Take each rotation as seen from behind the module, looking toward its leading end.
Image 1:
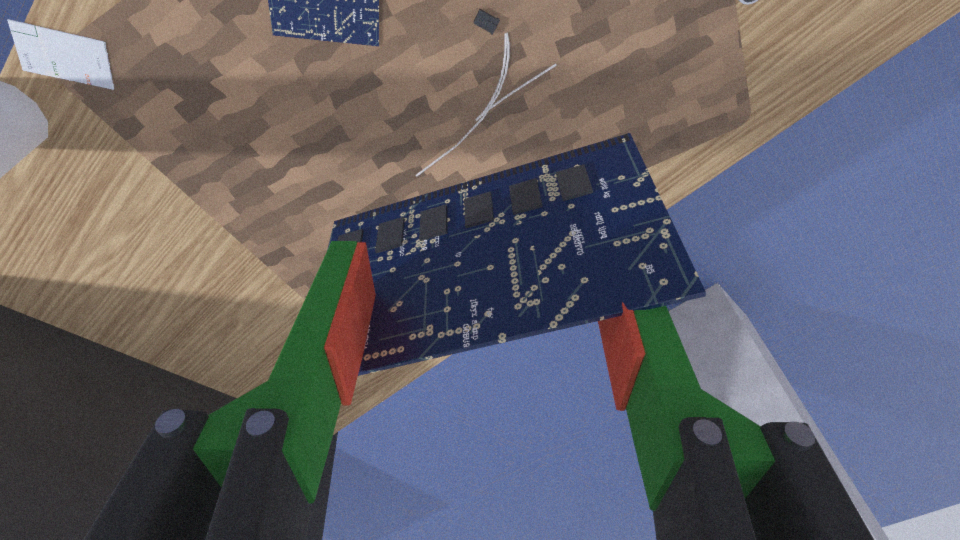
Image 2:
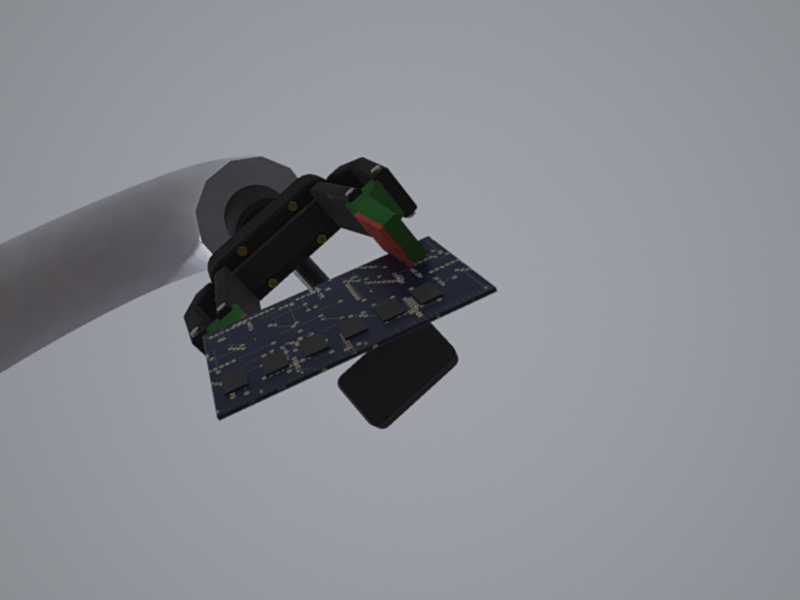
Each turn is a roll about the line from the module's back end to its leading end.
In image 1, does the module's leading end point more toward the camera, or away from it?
Away
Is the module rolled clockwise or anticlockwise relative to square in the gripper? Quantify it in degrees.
Anticlockwise, 18 degrees
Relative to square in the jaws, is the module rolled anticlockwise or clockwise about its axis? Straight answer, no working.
Anticlockwise
